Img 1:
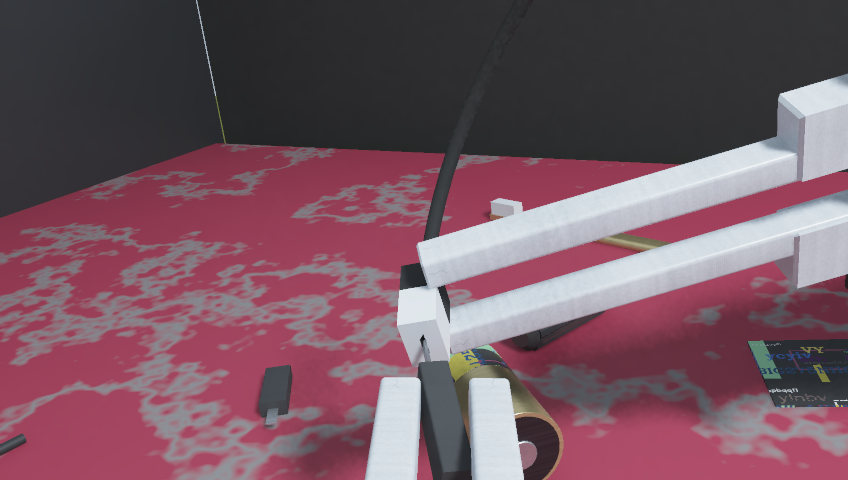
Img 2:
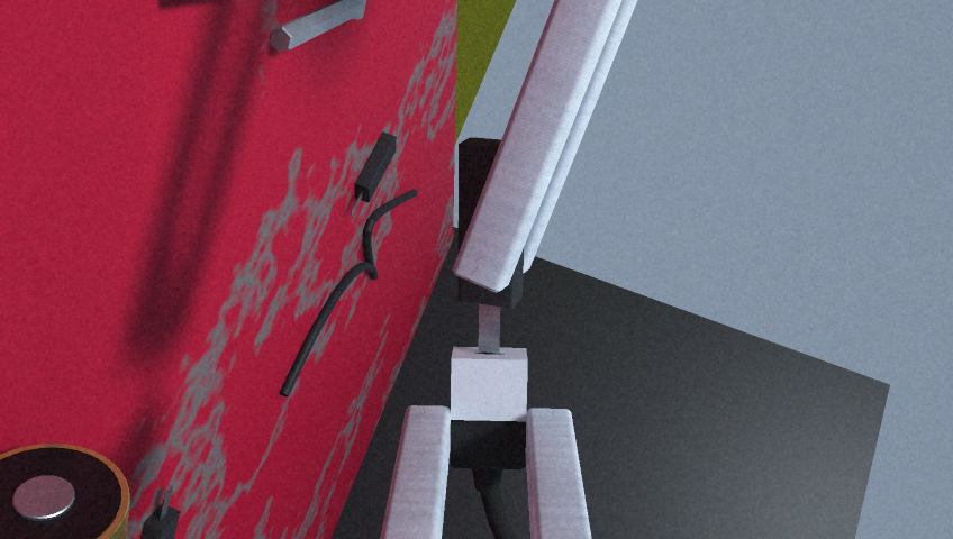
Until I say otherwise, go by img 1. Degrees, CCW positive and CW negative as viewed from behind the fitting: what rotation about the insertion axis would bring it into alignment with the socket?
18°
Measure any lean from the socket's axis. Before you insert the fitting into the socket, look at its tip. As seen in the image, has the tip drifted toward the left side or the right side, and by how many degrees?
The left side, 10 degrees
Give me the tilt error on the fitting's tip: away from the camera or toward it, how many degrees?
Away from the camera, 3°
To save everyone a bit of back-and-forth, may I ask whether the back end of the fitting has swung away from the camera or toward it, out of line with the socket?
Toward
